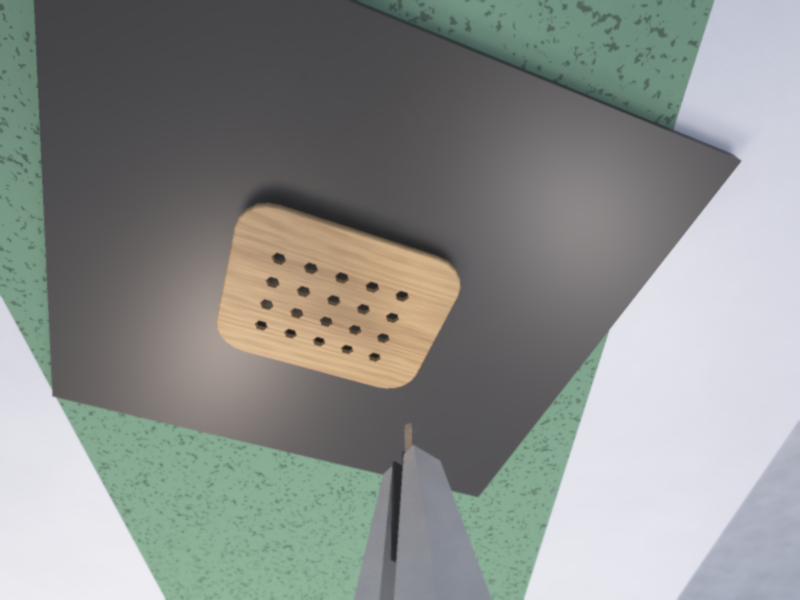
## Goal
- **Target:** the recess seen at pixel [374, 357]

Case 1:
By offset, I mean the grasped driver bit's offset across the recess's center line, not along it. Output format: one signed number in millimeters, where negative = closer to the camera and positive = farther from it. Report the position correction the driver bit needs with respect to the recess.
-8.3

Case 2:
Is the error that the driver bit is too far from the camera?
Yes

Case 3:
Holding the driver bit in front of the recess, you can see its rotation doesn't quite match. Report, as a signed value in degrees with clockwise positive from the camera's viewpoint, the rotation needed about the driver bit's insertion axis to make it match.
-18 degrees

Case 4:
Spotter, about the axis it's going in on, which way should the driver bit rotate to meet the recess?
Counterclockwise

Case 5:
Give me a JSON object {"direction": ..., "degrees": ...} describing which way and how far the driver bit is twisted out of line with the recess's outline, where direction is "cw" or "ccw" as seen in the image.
{"direction": "cw", "degrees": 18}

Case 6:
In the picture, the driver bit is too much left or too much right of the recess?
Too much right

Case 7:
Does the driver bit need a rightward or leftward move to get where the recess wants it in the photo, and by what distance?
Leftward, 12.6 mm

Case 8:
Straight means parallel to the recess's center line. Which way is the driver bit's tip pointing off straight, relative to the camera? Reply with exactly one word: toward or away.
away

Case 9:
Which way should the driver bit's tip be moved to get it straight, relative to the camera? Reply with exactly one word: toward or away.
toward

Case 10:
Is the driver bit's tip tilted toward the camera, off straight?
No.
